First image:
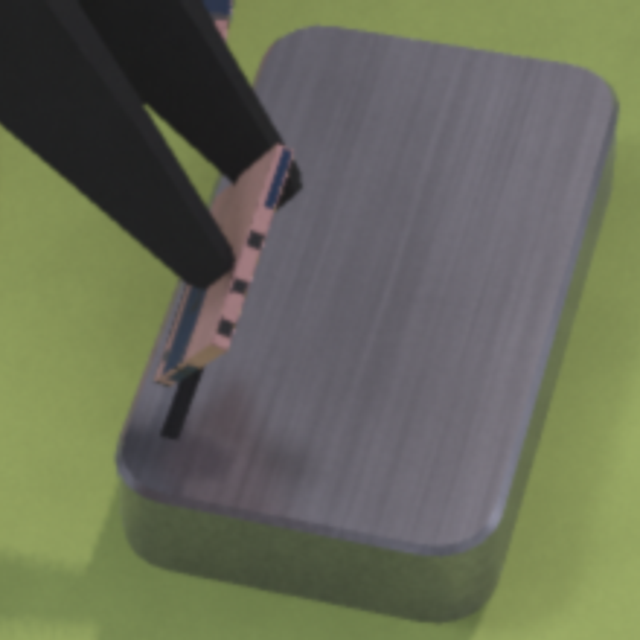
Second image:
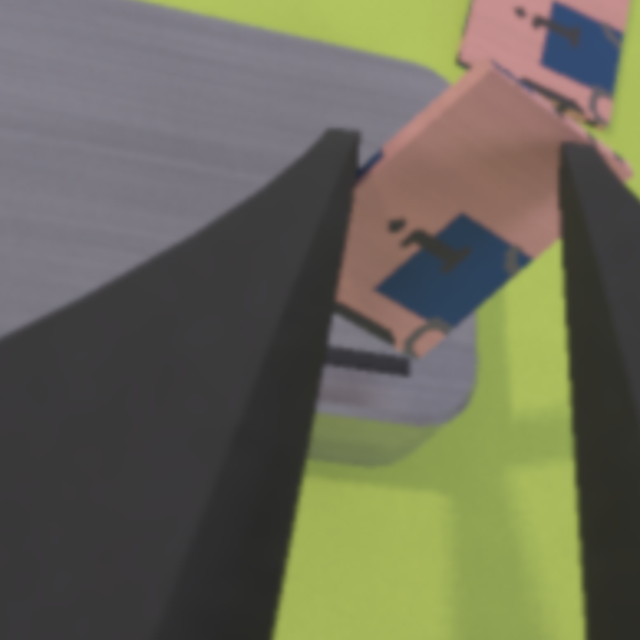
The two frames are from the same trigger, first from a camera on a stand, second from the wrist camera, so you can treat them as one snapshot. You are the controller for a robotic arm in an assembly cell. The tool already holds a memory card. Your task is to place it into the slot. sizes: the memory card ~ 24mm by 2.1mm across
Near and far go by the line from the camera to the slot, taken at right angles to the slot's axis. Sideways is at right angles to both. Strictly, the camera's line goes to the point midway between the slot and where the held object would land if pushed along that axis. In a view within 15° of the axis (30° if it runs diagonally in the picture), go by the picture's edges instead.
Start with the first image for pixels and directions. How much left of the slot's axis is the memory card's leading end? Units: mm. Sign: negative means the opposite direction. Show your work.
Leading end at (191, 292), slot at (196, 363)
Gap along the axis ≈ 11.7 mm
Pushed straight in, it lands at (196, 354)
Its miss has a component of 1.0 px right
Scale that way ≈ 8.03 px/mm
Offset = 1.0 / 8.03 = 0.1 mm
=> -0.1

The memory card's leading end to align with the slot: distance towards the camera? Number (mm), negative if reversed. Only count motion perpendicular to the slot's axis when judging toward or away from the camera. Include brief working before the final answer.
The first image: leading end at (191, 292), slot at (196, 363)
The second image: leading end at (339, 311), slot at (310, 352)
Let g be the gap along the axis, d the offset away from the first image's camera, and s the offset to the right in the first image
s ≈ 0.1 mm
In the first image it looks 8.6 mm out along the axis: 0.64 g + 0.77 d = 8.6
In the second image it looks 5.0 mm out along the axis: 0.51 g - 0.74 d + 0.43 s = 5.0
Solving: g = 11.8 mm, d = 1.4 mm
=> 1.4

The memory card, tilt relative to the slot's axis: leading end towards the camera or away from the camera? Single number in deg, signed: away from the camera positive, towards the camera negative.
33

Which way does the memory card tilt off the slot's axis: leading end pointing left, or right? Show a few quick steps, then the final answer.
Leading end at (191, 292)
30 mm back along its center line: (248, 250)
If it were straight, that would be at (178, 119)
The difference has a component of 59.8 px right
At about 8.87 px/mm, that's 59.8 / 8.87 = 6.7 mm
Its back end leans asin(6.7 / 30) = 13° that way, so its leading end points left
=> Left
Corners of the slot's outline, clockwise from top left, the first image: (213, 289), (232, 292), (178, 440), (158, 436)
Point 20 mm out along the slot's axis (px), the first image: (187, 256)
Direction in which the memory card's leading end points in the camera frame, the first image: [-0.17, 0.03, 0.98]
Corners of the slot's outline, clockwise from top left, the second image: (204, 325), (411, 357), (411, 378), (202, 347)
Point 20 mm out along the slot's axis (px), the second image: (383, 278)
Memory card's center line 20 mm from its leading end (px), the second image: (477, 191)
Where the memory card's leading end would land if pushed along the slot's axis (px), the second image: (298, 353)

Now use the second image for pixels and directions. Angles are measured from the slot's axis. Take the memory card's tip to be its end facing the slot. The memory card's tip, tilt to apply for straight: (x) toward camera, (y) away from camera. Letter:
y
